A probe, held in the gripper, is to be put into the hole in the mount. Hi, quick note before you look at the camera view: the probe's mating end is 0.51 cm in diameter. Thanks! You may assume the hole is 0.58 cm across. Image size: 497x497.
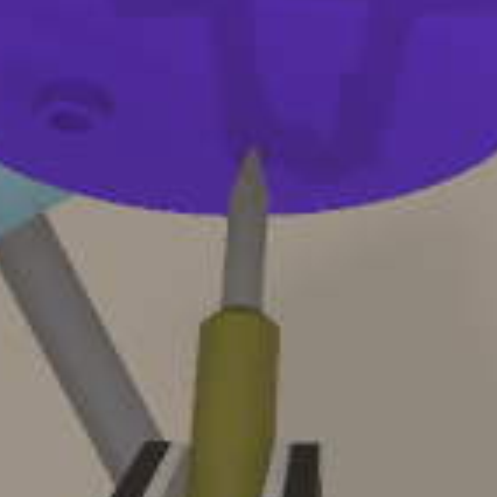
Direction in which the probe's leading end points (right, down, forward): [0.01, -0.93, 0.37]
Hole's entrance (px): (70, 122)
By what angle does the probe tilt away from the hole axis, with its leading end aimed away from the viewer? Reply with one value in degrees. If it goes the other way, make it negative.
+9
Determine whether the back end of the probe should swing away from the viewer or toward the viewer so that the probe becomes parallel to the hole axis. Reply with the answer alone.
Away
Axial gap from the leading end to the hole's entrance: 1.9 mm
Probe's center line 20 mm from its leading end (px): (243, 276)
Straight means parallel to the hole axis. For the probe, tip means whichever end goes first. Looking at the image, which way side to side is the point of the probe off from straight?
Right
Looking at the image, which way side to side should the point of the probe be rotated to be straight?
Left
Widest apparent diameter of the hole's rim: 43 px
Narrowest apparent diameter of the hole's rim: 21 px
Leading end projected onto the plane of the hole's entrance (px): (254, 135)
